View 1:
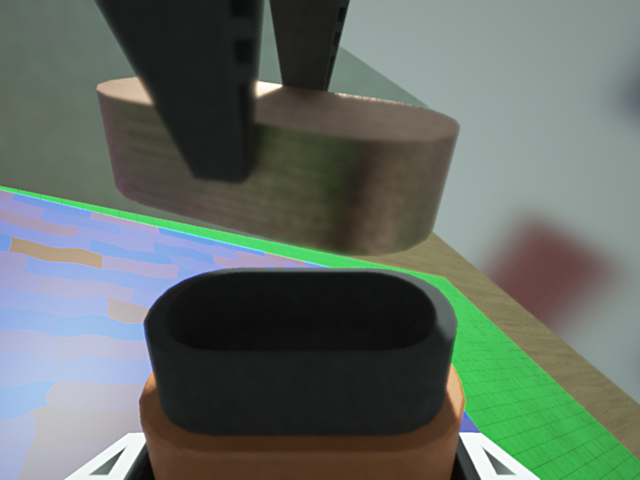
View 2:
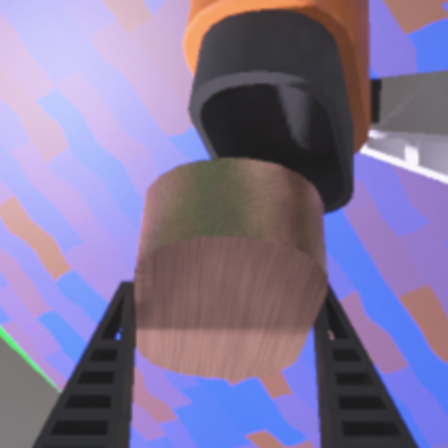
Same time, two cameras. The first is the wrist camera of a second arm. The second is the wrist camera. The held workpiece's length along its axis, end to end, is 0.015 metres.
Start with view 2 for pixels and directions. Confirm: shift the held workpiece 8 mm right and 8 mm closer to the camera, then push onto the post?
No. Swing the held workpiece's back end 5 degrees left and 7 degrees farther from the camera, pivoting on its leading end. Turn it 20 degrees counterclockwise, as seen from its back end. Then make that move, and guide it straight on.
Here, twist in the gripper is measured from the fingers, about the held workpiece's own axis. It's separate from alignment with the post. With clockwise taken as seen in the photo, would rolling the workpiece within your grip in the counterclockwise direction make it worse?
No
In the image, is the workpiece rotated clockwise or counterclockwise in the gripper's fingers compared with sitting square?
clockwise
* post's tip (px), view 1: (302, 304)
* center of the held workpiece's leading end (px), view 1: (273, 190)
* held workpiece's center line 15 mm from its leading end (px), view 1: (276, 100)
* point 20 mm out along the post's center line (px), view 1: (299, 188)
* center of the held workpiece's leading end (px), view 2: (226, 247)
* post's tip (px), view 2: (276, 156)
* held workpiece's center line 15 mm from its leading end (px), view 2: (224, 320)
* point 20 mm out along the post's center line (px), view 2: (268, 249)
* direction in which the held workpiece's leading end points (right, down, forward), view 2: [0.04, -0.76, 0.64]
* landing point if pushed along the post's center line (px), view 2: (236, 171)
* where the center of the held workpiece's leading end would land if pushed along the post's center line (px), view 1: (278, 277)
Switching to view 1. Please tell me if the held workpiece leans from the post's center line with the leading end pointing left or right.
left
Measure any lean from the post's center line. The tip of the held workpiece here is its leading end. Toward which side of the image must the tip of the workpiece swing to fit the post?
Right
